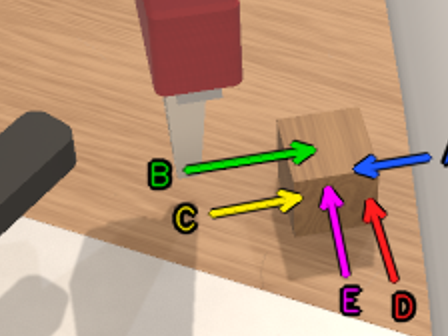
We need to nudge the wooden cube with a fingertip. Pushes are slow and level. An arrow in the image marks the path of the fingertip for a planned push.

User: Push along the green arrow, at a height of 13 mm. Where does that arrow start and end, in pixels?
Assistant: From (187, 170) to (311, 150)

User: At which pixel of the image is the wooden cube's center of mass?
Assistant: (326, 171)

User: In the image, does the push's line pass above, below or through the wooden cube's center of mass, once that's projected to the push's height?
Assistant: Above it

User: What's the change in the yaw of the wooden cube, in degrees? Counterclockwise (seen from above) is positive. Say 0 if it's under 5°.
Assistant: -24
